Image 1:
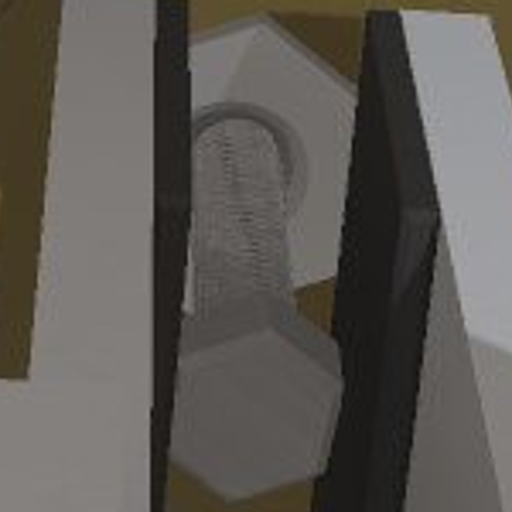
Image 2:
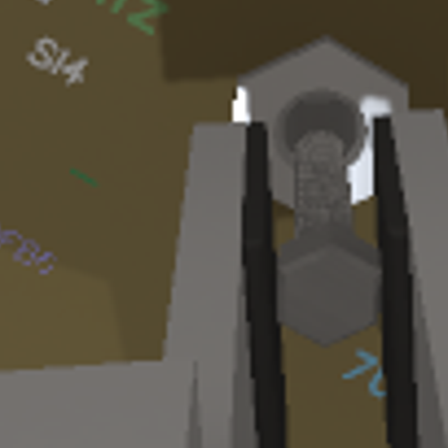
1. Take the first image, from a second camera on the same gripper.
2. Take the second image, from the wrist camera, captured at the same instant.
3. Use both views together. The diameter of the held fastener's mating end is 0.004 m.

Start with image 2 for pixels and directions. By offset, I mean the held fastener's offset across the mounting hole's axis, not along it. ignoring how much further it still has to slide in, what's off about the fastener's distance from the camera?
it's too far
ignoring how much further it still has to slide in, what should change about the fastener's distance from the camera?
make it closer
